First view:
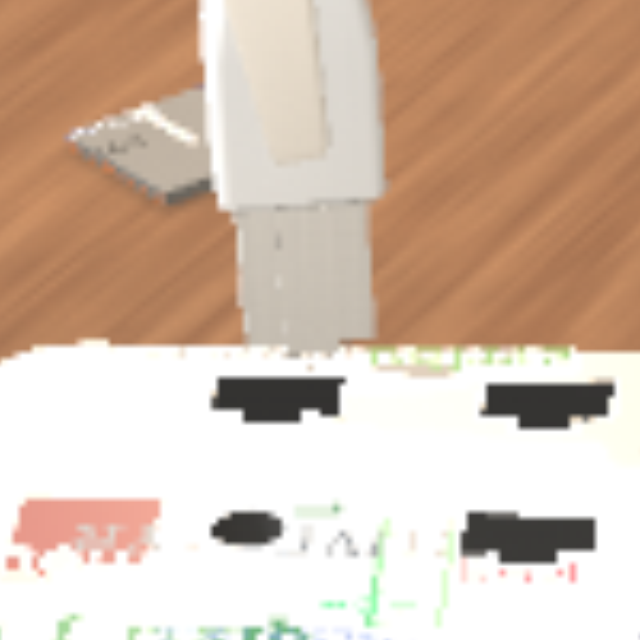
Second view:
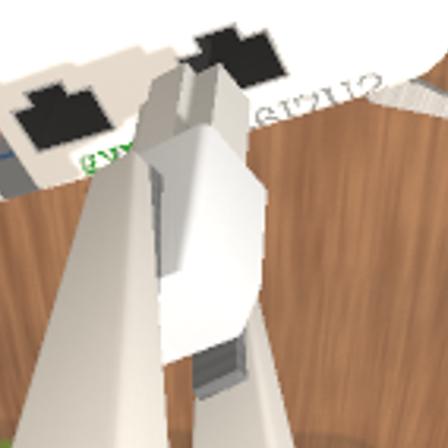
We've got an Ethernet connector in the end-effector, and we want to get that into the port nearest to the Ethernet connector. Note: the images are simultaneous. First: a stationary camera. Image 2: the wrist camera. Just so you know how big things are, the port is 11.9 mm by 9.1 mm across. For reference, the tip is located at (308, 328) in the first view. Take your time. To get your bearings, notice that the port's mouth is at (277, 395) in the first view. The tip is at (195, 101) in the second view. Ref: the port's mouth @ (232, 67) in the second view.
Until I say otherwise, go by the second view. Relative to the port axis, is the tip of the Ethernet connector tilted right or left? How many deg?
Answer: Left, 1°
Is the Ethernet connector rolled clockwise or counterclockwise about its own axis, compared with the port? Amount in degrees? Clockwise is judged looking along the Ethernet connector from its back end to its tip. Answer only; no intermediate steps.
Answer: Counterclockwise, 10°
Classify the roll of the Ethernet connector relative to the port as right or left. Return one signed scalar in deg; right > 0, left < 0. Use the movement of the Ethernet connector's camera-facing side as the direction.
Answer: -10
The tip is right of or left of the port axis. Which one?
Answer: Left
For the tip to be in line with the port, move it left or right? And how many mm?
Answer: Right, 3.8 mm
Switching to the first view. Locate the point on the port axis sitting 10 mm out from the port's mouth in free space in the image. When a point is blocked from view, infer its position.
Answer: (272, 299)
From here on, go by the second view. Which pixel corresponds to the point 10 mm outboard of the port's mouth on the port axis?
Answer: (226, 114)
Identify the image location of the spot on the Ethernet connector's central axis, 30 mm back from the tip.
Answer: (167, 281)
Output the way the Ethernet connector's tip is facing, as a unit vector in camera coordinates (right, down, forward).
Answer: [0.10, -0.50, 0.86]
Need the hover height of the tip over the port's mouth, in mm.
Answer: 8.0 mm
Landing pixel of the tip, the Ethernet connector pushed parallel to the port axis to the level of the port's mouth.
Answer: (202, 64)
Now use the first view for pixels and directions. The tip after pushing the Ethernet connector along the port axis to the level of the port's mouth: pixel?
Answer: (312, 405)
